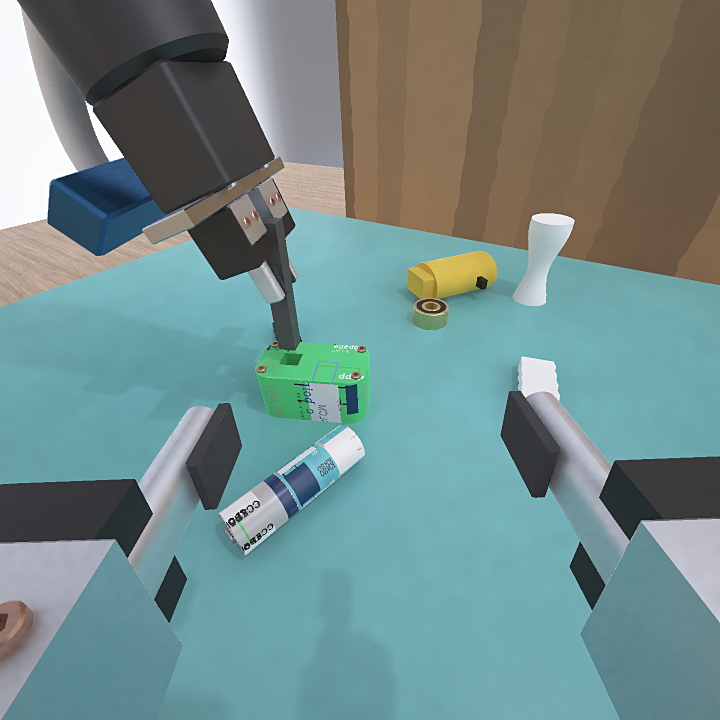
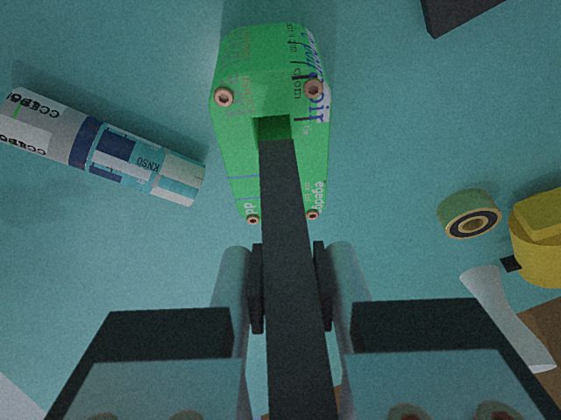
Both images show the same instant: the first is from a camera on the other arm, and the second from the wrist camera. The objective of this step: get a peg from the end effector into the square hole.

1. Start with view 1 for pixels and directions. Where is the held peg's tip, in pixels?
[289, 345]

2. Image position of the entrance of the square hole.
[291, 358]

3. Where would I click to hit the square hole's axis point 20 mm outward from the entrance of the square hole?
[285, 330]

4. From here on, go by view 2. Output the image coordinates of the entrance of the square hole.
[273, 132]

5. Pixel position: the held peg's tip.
[276, 153]

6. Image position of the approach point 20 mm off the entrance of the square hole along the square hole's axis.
[275, 178]

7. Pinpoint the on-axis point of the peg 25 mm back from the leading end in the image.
[283, 221]

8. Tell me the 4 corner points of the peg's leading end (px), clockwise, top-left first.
[257, 141], [293, 138], [293, 165], [261, 167]

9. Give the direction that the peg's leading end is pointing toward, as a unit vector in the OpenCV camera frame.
[-0.07, -0.76, 0.64]

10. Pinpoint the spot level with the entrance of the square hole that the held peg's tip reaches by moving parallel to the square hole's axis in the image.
[275, 134]

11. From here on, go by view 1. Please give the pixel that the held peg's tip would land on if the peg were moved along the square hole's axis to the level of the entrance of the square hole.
[292, 357]

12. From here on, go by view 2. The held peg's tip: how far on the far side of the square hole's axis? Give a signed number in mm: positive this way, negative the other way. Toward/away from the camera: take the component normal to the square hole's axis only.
0.6

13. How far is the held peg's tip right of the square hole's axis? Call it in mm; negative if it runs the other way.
0.6

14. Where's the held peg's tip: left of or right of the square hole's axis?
right

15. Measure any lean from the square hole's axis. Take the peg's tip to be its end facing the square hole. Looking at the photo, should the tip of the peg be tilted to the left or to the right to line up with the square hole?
To the right.

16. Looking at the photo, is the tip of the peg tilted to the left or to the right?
To the left.

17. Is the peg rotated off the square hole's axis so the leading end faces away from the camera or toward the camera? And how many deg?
0°

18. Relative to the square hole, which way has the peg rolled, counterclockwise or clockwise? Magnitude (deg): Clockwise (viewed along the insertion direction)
clockwise, 2°

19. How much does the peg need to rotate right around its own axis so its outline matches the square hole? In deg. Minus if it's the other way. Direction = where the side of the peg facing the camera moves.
-2

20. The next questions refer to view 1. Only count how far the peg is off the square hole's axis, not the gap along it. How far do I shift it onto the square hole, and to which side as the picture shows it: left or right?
0.8 mm to the left
